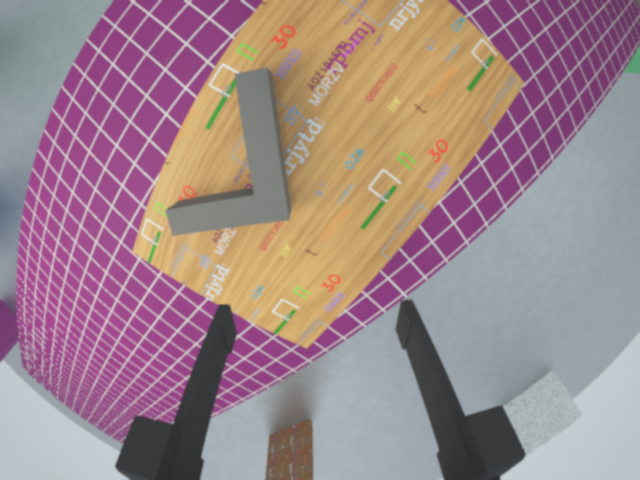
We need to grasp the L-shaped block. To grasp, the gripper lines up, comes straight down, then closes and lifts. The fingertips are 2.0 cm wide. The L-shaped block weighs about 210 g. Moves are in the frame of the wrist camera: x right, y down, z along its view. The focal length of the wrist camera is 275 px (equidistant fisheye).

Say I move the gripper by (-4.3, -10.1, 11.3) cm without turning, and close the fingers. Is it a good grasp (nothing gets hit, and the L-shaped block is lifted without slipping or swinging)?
Yes

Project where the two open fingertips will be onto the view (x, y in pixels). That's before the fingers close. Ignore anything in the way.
(227, 174) and (316, 170)

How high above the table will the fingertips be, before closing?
2.8 cm
